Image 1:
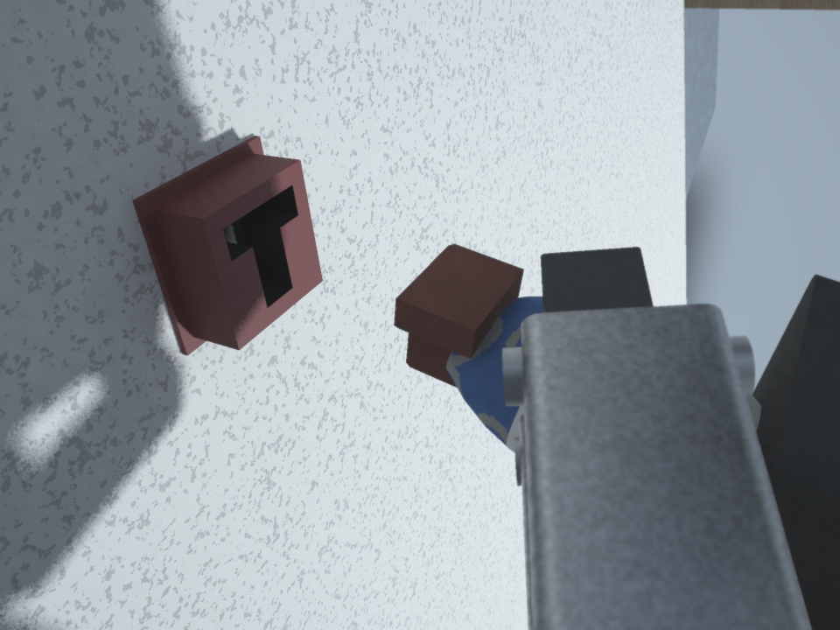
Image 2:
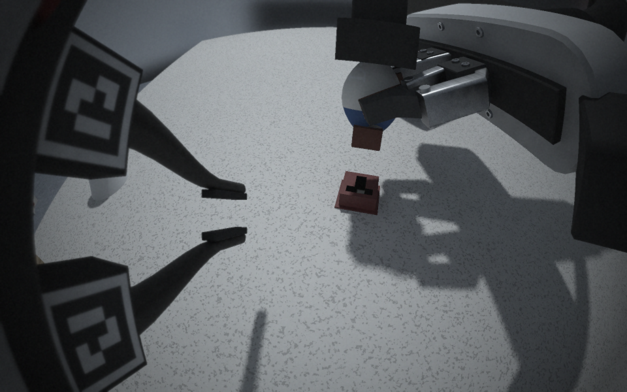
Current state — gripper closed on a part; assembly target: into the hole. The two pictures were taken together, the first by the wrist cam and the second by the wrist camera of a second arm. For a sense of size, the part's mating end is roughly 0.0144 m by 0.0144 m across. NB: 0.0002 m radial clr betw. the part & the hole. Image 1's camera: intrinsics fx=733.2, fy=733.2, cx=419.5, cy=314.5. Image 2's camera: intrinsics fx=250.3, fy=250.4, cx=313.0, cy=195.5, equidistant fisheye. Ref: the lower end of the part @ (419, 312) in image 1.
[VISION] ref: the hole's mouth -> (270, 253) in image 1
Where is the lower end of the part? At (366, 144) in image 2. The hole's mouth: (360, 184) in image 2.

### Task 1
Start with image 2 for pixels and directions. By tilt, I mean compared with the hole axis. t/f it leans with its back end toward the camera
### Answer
false
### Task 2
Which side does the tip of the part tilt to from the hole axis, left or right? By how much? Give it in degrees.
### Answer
0.2° left
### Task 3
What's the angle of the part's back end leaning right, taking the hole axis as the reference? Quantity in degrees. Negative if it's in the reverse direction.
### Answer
0.2
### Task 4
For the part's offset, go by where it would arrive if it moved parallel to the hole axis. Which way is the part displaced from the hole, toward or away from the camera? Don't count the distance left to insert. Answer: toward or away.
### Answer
away
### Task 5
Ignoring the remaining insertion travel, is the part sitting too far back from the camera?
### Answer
Yes.
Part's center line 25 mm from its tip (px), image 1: (601, 387)
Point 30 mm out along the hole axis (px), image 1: (459, 293)
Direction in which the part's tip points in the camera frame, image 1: [-0.87, -0.36, 0.33]
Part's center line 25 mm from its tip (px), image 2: (371, 97)
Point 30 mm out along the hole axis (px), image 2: (366, 138)
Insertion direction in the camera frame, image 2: [0.01, 0.72, 0.69]
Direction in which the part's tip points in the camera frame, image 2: [-0.04, 0.84, 0.54]
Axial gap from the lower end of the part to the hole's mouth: 23.7 mm
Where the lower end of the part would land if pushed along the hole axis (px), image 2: (361, 179)
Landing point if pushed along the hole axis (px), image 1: (276, 280)
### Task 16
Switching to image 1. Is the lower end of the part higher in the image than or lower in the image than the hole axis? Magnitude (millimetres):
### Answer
3.6 mm lower
